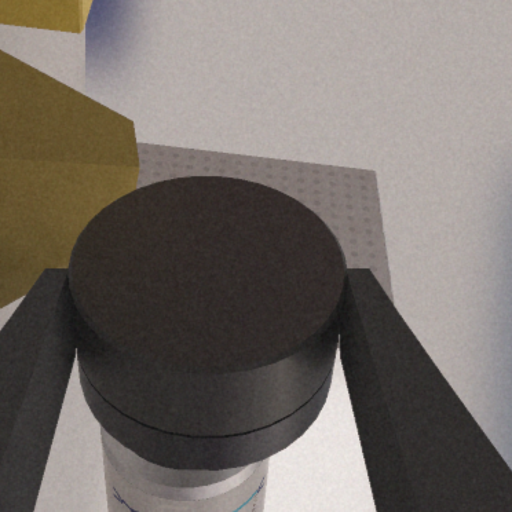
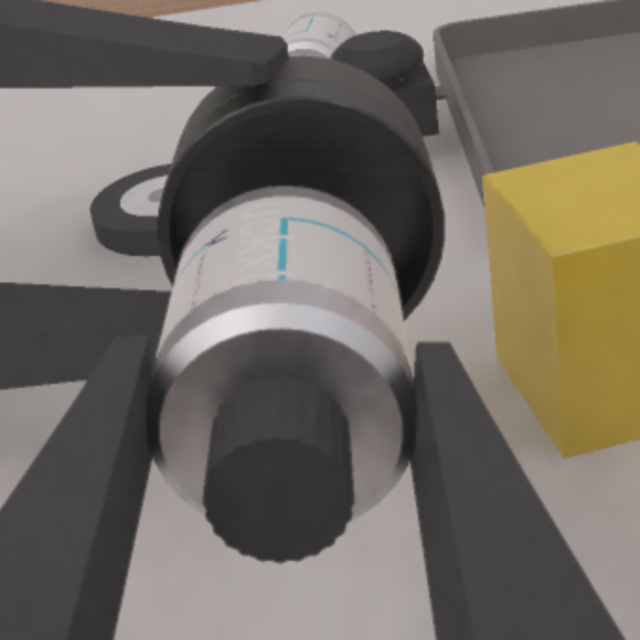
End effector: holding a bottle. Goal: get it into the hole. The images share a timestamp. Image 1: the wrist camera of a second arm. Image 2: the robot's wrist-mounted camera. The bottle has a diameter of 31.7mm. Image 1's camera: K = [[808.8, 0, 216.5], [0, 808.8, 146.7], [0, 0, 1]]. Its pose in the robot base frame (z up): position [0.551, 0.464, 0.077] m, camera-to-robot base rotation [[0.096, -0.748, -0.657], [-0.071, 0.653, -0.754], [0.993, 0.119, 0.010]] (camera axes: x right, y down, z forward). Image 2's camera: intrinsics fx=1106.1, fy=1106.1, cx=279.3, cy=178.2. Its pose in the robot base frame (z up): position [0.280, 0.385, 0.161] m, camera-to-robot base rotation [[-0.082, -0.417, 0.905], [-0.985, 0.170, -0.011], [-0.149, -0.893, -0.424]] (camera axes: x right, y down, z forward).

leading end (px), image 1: (187, 400)
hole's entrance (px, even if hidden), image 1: (205, 357)
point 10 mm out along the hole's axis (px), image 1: (205, 393)
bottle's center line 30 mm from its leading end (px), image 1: (186, 493)
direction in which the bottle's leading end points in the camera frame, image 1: [0.03, -0.81, -0.58]
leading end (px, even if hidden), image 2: (286, 281)
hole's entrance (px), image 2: (300, 235)
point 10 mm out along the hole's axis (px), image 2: (300, 263)
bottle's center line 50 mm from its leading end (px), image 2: (278, 495)
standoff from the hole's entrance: 8.8 mm
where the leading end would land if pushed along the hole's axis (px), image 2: (287, 255)
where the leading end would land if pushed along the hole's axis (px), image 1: (187, 368)

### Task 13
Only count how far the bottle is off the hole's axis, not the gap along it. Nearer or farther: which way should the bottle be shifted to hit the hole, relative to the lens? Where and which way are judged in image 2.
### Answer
Nearer
